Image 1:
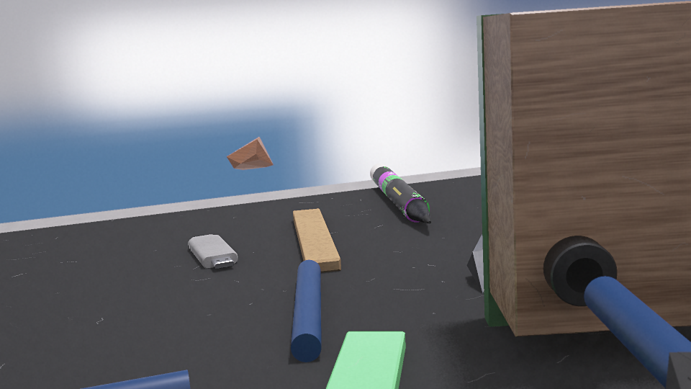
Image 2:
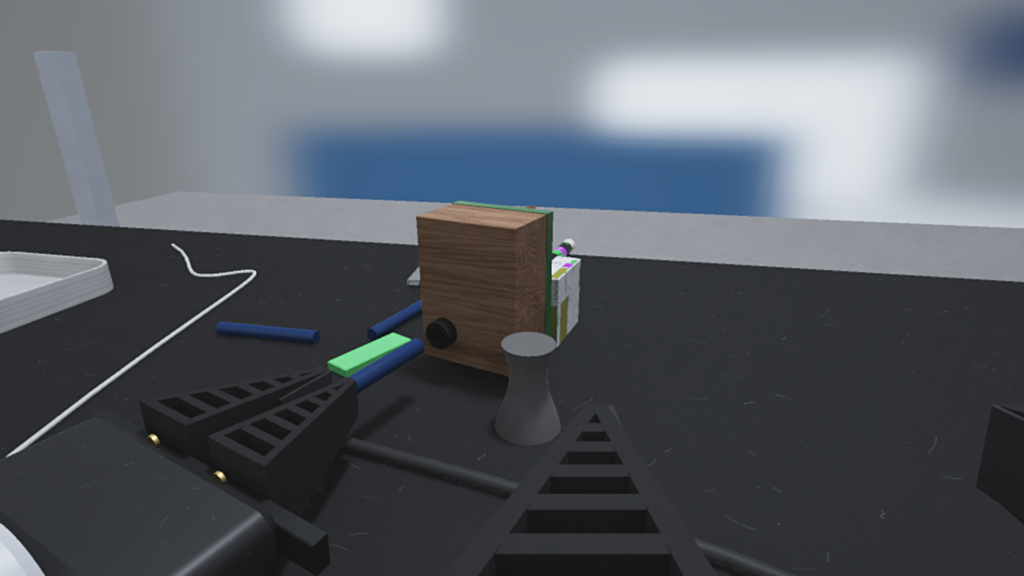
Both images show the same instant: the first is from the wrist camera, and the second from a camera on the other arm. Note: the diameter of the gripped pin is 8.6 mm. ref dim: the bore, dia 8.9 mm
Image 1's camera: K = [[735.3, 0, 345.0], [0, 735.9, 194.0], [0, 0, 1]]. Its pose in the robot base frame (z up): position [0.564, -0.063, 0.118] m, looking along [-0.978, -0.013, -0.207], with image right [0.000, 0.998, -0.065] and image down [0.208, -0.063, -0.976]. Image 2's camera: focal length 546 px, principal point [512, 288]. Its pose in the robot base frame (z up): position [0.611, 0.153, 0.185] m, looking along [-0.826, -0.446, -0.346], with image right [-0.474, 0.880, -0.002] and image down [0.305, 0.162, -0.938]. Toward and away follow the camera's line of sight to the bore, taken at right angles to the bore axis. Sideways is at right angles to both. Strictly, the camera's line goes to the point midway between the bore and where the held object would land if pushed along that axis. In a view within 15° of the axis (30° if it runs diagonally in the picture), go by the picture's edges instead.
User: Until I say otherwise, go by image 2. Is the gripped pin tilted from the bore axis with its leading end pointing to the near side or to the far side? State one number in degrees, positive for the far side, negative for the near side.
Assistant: 1
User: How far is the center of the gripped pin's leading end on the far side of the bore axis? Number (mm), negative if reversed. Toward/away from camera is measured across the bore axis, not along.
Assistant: 0.2
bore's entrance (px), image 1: [584, 275]
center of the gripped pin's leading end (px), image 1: [603, 295]
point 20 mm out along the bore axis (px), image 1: [614, 305]
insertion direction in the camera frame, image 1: [0.00, -0.21, 0.98]
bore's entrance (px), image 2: [437, 336]
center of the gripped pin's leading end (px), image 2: [417, 346]
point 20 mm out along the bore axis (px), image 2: [414, 350]
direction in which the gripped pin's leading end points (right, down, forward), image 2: [0.47, -0.29, 0.83]
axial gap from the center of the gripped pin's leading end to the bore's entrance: 16.0 mm
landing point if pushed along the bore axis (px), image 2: [436, 334]
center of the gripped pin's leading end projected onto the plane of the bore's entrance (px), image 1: [580, 272]
